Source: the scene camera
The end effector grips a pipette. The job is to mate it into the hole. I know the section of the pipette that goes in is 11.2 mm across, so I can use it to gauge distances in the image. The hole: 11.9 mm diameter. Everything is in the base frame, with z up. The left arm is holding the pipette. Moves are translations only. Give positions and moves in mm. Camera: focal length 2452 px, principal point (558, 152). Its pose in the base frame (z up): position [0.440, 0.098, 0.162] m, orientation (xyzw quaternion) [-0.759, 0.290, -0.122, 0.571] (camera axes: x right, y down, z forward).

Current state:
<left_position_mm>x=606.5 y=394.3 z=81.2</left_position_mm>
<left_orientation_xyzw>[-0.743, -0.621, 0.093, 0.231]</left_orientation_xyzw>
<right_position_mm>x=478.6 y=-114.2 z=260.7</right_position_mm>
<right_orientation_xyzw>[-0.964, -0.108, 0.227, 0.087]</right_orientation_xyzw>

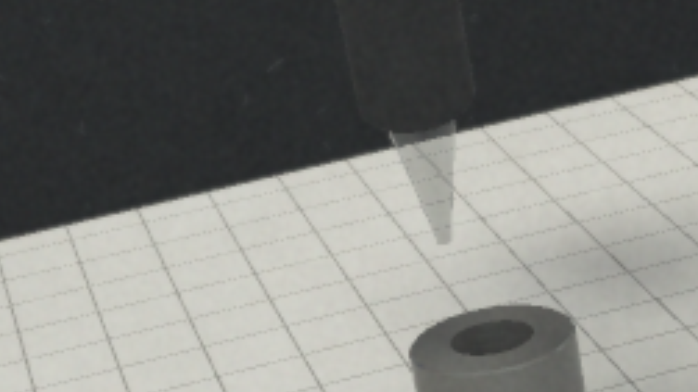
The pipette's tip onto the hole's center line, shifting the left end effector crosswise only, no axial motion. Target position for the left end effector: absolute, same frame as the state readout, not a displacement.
x=593.1 y=362.5 z=81.2
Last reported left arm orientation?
[-0.743, -0.621, 0.093, 0.231]
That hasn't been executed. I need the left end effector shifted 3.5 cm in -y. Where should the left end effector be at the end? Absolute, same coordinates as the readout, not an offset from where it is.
x=606.5 y=359.3 z=81.2
